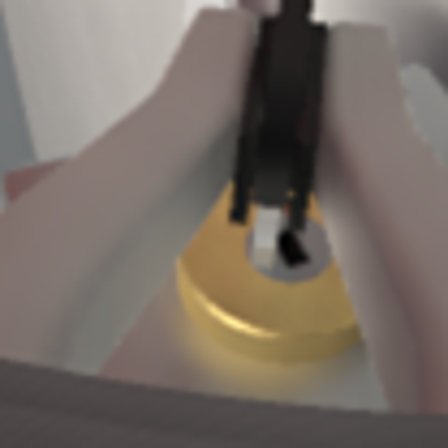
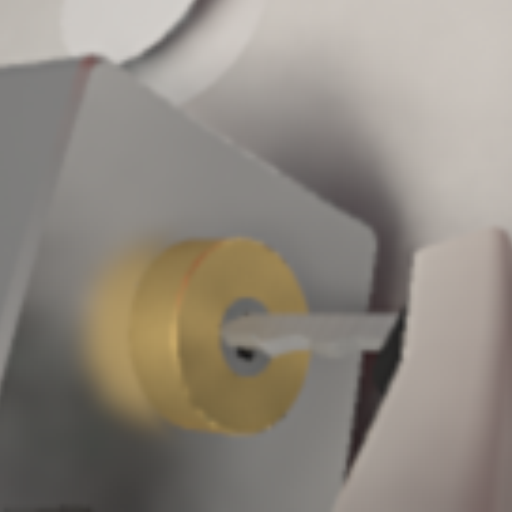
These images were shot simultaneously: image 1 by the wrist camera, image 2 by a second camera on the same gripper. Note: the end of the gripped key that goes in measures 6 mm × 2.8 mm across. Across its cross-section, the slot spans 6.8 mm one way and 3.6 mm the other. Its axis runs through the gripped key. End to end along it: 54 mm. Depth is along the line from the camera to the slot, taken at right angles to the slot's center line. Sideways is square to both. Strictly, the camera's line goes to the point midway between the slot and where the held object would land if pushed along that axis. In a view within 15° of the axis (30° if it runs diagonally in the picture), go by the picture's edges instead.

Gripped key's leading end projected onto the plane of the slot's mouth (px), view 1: [261, 262]
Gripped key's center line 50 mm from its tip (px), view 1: [292, 29]
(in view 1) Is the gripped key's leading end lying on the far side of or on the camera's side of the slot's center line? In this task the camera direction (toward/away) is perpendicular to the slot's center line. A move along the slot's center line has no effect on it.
Camera's side
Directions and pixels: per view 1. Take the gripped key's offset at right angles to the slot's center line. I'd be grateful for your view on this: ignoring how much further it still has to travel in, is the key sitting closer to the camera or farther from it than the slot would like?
closer
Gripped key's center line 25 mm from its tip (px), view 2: [380, 337]
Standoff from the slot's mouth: 0.2 mm
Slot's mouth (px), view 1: [289, 247]
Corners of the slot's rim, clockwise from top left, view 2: [244, 311], [260, 318], [252, 362], [235, 356]
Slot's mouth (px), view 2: [248, 337]
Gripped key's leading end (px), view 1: [261, 261]
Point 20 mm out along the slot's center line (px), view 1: [302, 168]
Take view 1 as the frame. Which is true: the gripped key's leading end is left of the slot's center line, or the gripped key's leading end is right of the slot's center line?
Left
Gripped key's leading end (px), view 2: [227, 334]
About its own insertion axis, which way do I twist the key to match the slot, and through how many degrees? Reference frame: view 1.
Counterclockwise, through 30 degrees.
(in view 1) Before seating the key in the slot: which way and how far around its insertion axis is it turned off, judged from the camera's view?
clockwise 30°
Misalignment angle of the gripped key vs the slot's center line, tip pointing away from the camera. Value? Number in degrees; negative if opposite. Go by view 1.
0
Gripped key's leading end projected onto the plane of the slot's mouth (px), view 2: [226, 334]
